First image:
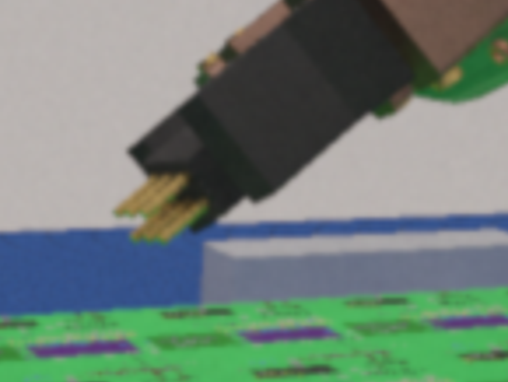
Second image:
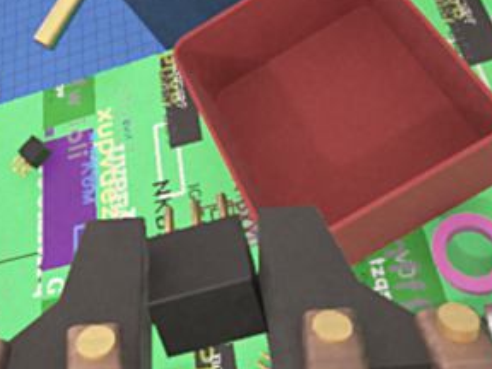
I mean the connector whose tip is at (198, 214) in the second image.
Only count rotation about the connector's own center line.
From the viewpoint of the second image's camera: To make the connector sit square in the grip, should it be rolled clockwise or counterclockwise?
clockwise
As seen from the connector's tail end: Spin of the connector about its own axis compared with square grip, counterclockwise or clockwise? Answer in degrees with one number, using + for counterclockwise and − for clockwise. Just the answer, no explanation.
13
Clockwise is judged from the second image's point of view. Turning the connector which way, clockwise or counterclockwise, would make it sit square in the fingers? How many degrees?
clockwise, 13°
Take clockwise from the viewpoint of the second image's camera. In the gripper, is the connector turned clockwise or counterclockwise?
counterclockwise
